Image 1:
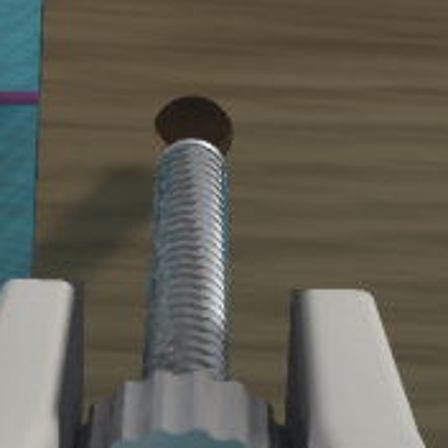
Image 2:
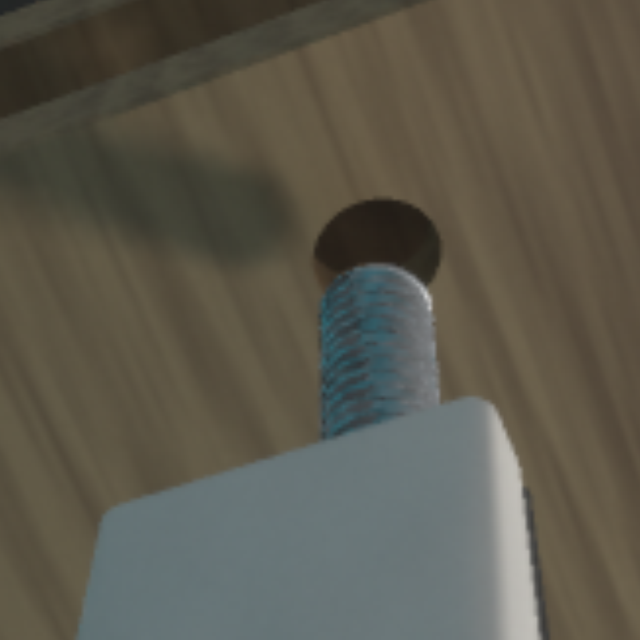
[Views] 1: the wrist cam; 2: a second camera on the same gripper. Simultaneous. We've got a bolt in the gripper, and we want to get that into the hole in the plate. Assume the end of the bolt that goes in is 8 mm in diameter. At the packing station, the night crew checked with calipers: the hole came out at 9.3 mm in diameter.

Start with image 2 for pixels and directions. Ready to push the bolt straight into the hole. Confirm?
No. Swing the bolt's tail end 7° to the right, pivoting on its leading end. Move the bolt 1.1 mm to the right. Then slide it straight in.
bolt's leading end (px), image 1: [191, 167]
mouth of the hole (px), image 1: [192, 134]
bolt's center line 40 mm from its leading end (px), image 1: [183, 425]
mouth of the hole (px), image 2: [377, 256]
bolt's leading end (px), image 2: [375, 308]
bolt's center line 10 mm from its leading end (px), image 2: [379, 396]
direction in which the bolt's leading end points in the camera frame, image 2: [-0.04, -0.44, 0.90]
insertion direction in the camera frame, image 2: [-0.16, -0.40, 0.90]
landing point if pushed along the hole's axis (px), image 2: [362, 261]
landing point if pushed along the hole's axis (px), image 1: [191, 143]
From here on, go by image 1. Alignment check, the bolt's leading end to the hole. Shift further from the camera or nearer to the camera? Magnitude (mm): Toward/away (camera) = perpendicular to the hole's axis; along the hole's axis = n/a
nearer, 1.1 mm
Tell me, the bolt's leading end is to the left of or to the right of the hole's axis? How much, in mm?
0.0 mm
